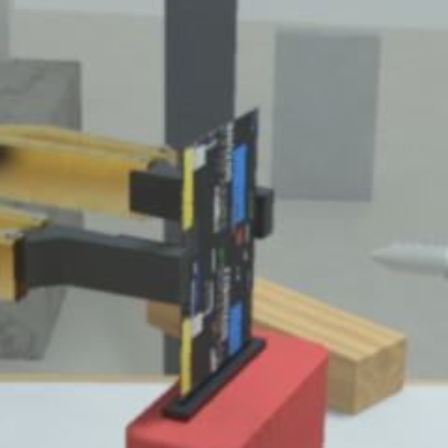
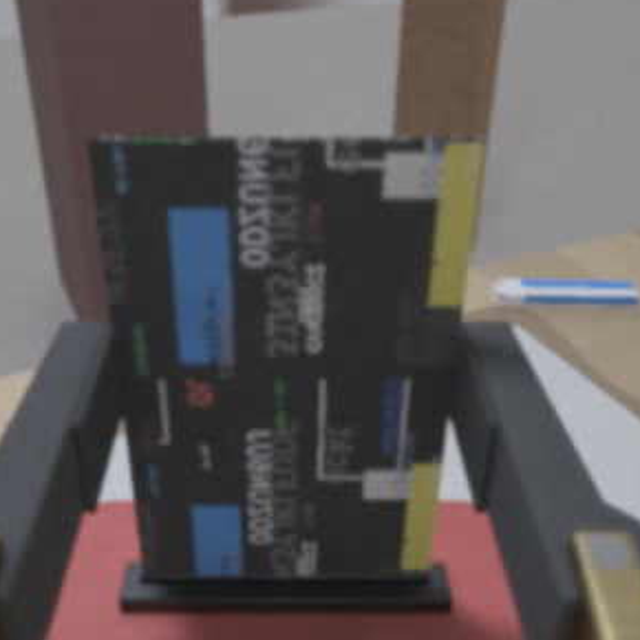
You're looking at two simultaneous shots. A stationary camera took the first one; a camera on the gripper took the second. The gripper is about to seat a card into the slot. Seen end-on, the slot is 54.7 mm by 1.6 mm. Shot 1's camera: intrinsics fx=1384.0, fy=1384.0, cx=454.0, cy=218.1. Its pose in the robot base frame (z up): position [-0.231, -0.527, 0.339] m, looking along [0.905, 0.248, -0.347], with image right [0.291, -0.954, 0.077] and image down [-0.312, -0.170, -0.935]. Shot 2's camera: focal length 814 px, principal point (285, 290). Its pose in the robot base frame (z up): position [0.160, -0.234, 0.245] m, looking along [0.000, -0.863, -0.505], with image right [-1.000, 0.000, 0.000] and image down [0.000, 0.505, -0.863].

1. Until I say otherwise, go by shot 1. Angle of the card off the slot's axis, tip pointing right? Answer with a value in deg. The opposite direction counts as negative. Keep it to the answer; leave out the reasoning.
-0.1
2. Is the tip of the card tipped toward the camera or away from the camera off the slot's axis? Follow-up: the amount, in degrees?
Away, 0.1°
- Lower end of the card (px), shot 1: (217, 366)
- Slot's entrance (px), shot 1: (217, 370)
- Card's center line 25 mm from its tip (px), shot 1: (218, 299)
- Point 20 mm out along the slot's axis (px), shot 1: (218, 317)
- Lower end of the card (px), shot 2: (285, 573)
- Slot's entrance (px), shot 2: (285, 579)
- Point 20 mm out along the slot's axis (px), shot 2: (285, 502)
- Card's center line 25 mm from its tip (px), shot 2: (285, 474)
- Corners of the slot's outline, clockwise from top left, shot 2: (146, 576), (424, 576), (426, 583), (145, 583)
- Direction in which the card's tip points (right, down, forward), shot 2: [0.00, 0.86, 0.50]
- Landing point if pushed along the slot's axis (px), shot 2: (285, 579)
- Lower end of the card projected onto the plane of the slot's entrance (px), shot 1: (217, 370)
